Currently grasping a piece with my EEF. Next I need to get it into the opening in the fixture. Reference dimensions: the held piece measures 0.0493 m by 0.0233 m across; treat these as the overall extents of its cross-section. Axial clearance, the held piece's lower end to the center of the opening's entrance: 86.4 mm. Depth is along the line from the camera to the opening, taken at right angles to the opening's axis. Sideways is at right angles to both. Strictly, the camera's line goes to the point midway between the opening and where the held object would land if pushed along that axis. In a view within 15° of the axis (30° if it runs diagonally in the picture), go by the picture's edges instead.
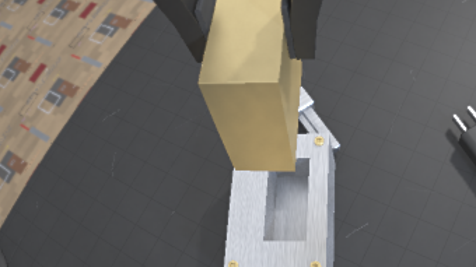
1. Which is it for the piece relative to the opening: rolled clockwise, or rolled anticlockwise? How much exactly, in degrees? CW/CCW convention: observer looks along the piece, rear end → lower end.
0 deg
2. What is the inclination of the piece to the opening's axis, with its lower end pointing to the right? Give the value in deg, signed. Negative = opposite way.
-4
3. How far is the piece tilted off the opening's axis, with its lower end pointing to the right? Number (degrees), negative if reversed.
-4
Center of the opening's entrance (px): (286, 198)
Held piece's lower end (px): (270, 116)
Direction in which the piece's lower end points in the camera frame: [-0.02, 0.44, 0.90]
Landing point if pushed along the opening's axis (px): (301, 195)
